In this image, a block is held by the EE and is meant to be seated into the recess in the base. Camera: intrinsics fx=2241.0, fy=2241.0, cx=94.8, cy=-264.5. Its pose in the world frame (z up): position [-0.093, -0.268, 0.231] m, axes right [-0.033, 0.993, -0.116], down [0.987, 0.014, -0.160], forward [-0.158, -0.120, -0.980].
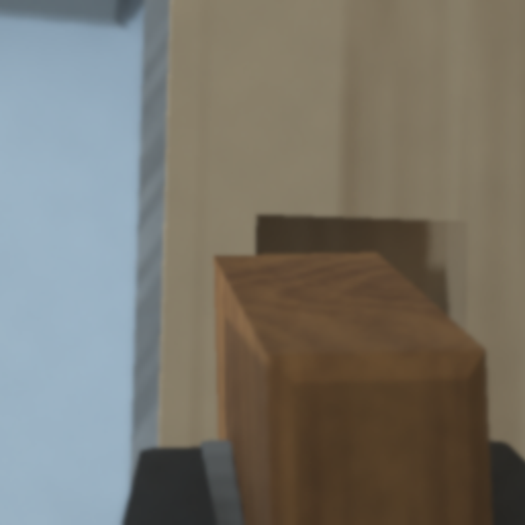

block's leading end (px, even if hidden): [297, 415]
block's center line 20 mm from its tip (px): [342, 499]
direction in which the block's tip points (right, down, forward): [-0.01, 0.11, 0.99]
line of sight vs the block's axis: 12 degrees
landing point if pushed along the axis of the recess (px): [275, 369]

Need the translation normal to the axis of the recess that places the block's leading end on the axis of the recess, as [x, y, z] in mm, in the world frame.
[1.5, 5.4, -0.5]

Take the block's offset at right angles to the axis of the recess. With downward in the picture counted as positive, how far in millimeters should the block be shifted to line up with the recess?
+1.6 mm

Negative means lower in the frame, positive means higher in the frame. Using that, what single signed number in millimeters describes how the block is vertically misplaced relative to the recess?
+1.6 mm

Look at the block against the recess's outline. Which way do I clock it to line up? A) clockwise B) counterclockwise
A

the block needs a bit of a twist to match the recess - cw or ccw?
cw

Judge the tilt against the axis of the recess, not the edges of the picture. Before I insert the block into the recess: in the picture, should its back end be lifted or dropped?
Lifted

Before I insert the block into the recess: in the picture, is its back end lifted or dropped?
Dropped

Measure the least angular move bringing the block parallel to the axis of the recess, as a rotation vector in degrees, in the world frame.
[2, -3, 0]

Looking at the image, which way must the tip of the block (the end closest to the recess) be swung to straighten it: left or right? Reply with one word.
right

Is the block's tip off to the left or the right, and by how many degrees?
The left, 2°

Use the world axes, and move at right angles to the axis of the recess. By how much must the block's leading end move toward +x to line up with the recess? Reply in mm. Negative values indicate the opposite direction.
1.5
